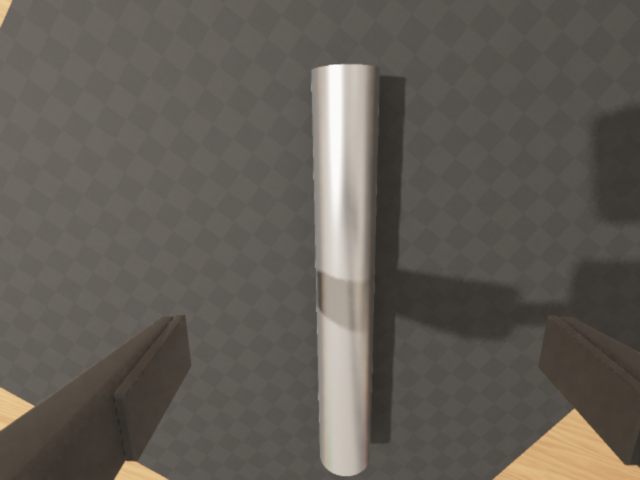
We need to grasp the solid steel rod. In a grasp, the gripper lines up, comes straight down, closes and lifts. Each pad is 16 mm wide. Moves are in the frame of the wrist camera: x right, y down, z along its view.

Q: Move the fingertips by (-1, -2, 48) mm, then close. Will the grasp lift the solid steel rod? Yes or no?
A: No
